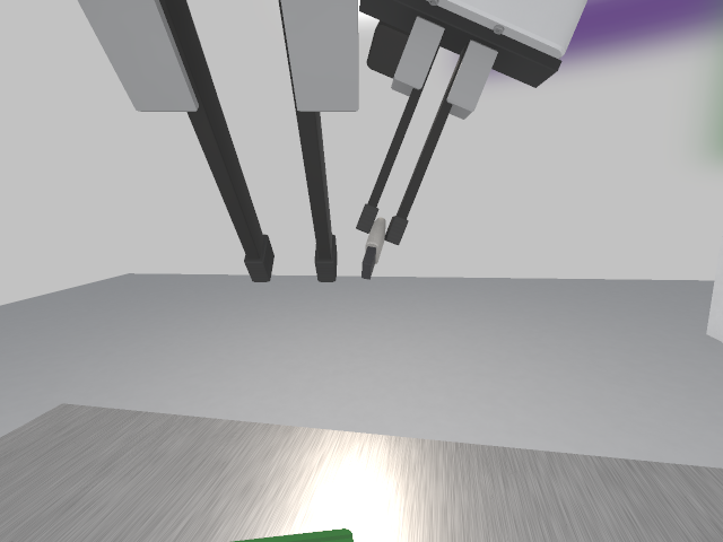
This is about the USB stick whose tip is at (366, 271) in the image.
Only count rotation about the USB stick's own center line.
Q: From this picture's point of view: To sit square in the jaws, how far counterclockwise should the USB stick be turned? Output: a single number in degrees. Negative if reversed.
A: -15.4

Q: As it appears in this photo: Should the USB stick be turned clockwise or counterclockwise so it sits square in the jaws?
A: clockwise
